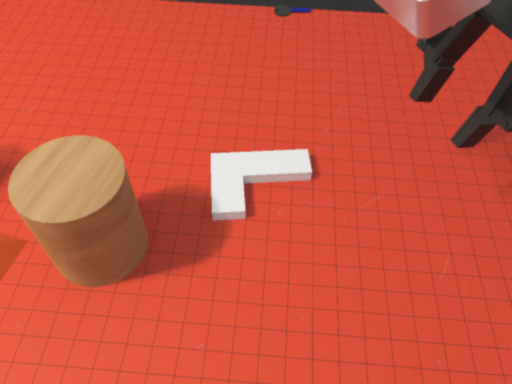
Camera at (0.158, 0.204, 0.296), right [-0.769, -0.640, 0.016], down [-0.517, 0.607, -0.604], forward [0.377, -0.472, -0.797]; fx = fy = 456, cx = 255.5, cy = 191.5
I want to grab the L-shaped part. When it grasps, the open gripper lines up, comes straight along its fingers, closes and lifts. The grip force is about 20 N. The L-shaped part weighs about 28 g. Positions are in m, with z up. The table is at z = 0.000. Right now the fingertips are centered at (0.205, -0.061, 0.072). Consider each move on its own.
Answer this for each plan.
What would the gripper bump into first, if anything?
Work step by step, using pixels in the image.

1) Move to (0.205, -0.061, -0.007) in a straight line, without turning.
Path of the gripper's tip: (439, 120) to (408, 188)
Height above the table: 0.072 m to -0.007 m
After 0.070 m, a finger hits the table at (399, 158).
Answer: The table

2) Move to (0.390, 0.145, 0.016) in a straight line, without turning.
Path of the gripper's tip: (439, 120) to (60, 209)
Height above the table: 0.072 m to 0.016 m
After 0.219 m, a finger hits the wooden cylinder at (139, 212).
Answer: The wooden cylinder

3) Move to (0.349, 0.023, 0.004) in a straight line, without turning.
Path of the gripper's tip: (439, 120) to (214, 154)
Height above the table: 0.072 m to 0.004 m
After 0.154 m, a finger hits the L-shaped part at (263, 173).
Answer: The L-shaped part
